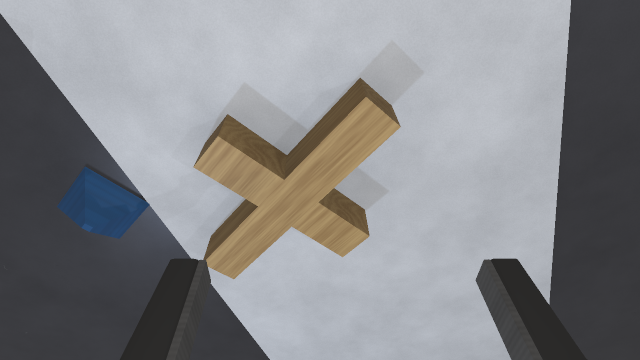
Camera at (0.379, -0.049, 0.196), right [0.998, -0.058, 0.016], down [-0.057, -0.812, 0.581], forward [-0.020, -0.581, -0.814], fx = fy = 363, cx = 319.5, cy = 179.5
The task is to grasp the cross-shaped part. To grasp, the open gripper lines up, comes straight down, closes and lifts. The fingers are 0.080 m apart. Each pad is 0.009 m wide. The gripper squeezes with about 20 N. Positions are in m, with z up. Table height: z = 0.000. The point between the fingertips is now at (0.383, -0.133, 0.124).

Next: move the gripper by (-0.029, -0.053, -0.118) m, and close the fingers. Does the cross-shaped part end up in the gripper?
Yes.

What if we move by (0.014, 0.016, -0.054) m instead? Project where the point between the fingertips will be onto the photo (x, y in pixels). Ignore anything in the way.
(369, 131)

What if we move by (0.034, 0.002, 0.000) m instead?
(463, 257)

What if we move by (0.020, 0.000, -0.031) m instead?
(395, 199)

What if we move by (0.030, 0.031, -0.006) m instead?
(456, 165)

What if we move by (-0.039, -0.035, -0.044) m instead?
(252, 250)

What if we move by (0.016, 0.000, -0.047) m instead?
(375, 175)
